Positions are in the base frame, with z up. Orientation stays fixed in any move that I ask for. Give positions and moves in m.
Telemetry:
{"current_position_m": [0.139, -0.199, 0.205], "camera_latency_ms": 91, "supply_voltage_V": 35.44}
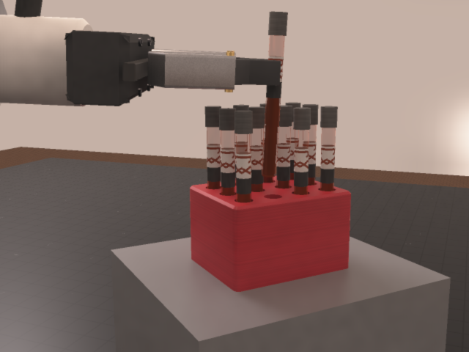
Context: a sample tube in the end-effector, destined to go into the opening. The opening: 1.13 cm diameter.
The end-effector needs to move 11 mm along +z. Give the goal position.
[0.139, -0.199, 0.216]
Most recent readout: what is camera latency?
91 ms
